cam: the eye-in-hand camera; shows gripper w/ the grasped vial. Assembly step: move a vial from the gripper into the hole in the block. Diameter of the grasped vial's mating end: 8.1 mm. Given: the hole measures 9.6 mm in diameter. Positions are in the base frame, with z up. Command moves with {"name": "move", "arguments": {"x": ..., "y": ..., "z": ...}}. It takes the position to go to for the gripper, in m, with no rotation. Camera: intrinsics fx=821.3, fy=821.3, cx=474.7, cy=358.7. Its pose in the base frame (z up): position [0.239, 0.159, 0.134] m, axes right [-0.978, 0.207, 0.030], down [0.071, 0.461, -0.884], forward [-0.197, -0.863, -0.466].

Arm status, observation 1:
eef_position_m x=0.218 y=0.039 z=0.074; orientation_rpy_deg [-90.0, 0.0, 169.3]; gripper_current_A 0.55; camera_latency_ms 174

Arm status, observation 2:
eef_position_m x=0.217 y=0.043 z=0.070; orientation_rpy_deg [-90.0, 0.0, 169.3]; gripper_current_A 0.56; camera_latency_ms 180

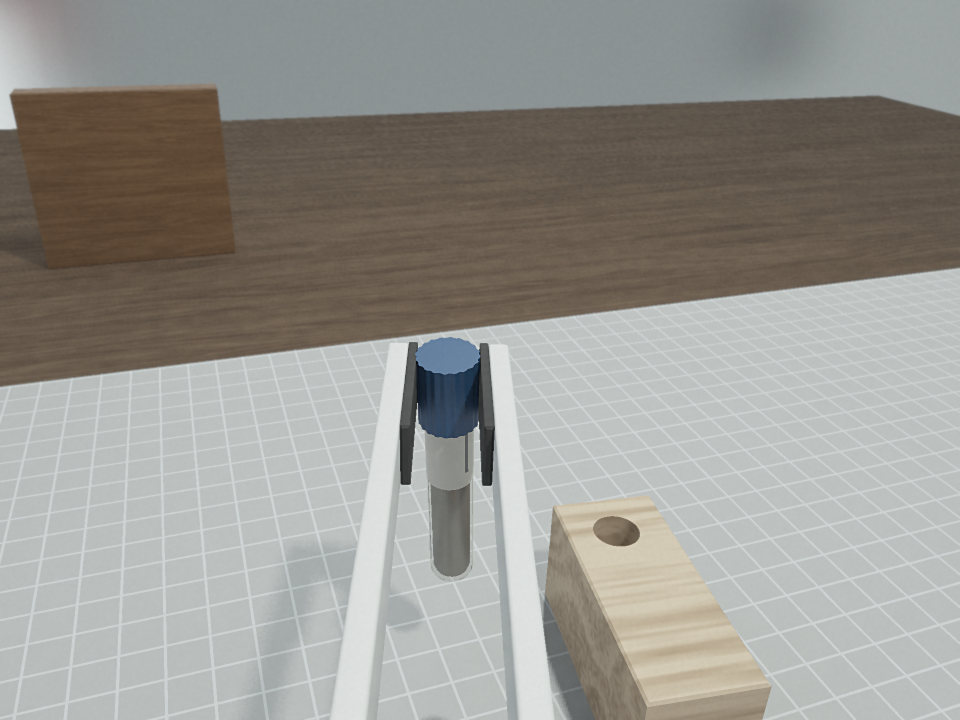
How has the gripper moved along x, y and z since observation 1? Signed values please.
x=-0.001 y=0.004 z=-0.004
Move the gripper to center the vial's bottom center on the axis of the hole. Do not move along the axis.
{"name": "move", "arguments": {"x": 0.181, "y": 0.037, "z": 0.070}}
